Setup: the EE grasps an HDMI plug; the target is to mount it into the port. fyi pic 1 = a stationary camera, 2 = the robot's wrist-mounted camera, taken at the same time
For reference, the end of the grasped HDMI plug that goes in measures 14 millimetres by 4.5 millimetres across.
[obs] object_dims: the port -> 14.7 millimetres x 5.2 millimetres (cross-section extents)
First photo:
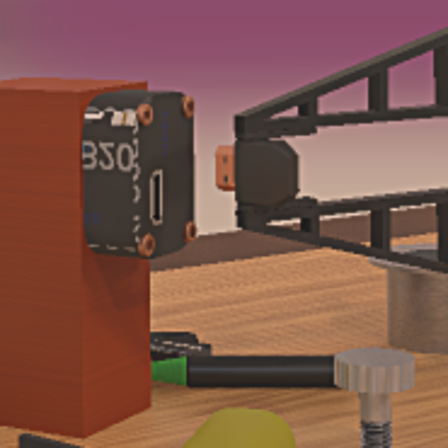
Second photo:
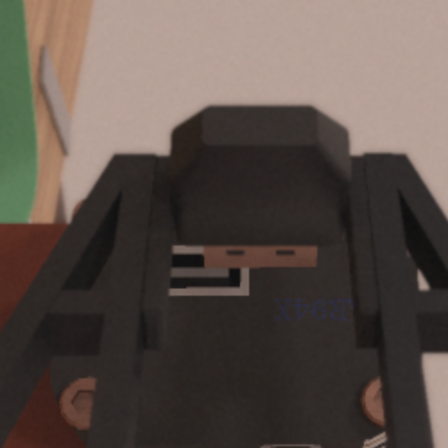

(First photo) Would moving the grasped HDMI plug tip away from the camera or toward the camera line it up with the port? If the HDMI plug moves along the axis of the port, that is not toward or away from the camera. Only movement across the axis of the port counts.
Toward
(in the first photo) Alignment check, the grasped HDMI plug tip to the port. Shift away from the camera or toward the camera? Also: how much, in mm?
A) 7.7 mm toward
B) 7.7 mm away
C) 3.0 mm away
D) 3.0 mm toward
D
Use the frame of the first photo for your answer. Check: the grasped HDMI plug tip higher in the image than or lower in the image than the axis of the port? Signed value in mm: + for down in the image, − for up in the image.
-10.9
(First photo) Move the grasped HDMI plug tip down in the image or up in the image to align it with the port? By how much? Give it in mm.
Down, 10.9 mm
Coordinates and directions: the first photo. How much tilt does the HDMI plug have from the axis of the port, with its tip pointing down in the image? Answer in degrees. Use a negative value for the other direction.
-1
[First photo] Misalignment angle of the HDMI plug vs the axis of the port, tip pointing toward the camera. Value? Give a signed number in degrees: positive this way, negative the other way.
-8
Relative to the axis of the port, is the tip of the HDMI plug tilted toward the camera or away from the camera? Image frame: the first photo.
Away
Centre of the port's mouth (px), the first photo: [155, 198]
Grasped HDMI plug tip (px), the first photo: [218, 167]
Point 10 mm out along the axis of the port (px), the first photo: [182, 200]
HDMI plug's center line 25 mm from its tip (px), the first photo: [283, 173]
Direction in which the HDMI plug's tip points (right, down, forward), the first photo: [-0.78, 0.02, 0.63]
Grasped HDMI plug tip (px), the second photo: [260, 252]
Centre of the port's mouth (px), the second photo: [189, 270]
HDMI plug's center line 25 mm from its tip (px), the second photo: [260, 145]
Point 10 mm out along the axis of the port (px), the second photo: [185, 246]
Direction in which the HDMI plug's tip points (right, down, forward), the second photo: [-0.02, 0.52, 0.85]
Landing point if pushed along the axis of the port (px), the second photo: [260, 301]
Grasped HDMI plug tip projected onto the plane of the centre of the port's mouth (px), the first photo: [163, 164]
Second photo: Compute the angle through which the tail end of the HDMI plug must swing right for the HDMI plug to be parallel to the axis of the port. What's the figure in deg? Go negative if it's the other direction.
-1
